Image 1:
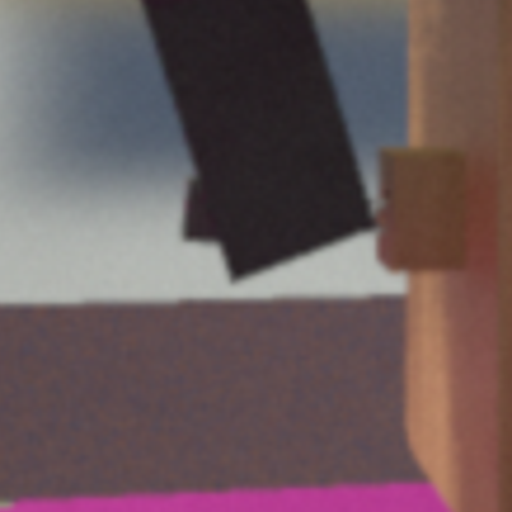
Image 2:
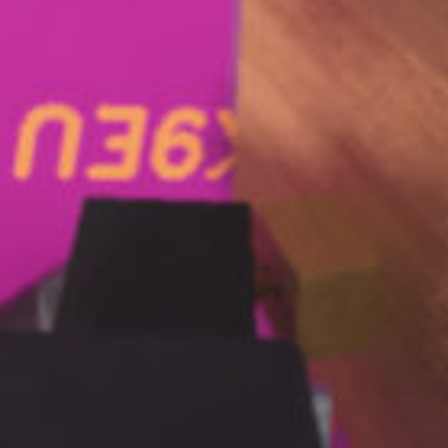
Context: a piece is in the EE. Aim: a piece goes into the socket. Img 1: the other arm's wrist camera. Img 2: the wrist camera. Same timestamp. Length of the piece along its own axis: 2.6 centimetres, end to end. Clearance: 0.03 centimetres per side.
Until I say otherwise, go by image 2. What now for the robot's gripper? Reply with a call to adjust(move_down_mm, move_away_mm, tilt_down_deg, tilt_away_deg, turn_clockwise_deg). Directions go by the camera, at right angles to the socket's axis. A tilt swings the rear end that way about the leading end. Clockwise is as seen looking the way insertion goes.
adjust(0.6, -0.8, -3, 4, -1)
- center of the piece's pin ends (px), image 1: x=382, y=216
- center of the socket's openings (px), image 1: x=384, y=208
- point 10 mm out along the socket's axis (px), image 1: x=310, y=211
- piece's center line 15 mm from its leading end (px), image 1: x=270, y=211
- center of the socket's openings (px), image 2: x=271, y=282
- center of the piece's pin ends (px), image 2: x=266, y=277
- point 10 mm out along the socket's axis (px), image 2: x=189, y=297
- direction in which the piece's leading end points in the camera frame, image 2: [0.91, -0.10, 0.40]
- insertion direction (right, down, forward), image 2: [0.94, -0.07, 0.33]
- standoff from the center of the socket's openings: 0.3 mm
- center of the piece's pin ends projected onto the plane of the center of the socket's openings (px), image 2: x=268, y=276
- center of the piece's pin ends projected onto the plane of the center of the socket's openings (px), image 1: x=384, y=216
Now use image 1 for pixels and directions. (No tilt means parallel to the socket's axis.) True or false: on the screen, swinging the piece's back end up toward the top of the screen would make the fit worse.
True
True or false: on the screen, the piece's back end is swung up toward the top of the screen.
True
